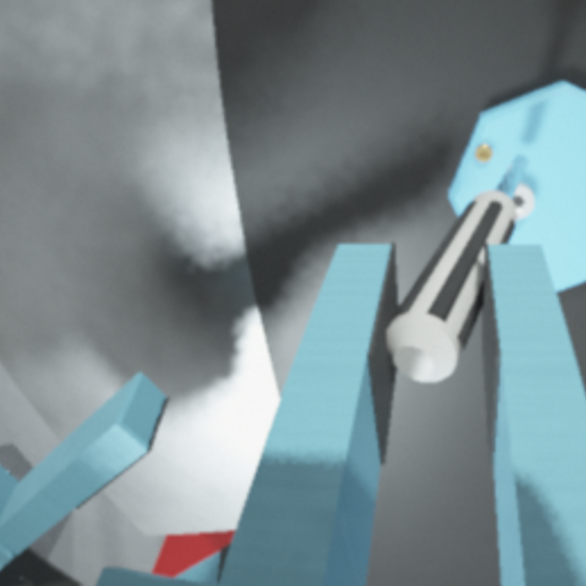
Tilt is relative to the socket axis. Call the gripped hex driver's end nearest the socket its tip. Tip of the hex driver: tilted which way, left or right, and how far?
15° to the right
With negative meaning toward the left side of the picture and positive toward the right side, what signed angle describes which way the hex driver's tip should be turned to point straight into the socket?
-15°
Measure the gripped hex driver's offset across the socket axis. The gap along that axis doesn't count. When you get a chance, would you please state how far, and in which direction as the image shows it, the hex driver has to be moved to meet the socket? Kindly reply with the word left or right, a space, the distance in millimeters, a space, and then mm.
left 5.4 mm
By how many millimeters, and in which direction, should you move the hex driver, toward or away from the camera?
14.4 mm away from the camera
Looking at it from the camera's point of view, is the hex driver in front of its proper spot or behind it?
front
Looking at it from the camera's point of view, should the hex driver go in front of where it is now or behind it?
behind
